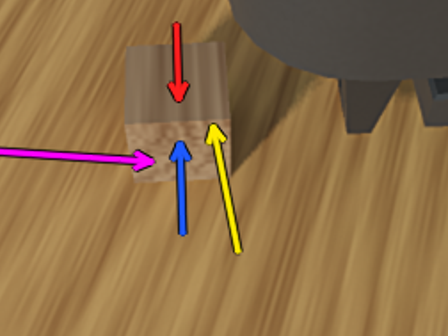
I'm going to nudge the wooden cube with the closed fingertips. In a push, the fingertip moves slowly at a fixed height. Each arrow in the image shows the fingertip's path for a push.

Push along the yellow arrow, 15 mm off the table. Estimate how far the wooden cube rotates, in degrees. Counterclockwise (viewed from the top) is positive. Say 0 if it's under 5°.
24

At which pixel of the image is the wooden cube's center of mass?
(178, 113)

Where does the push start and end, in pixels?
From (238, 251) to (213, 126)
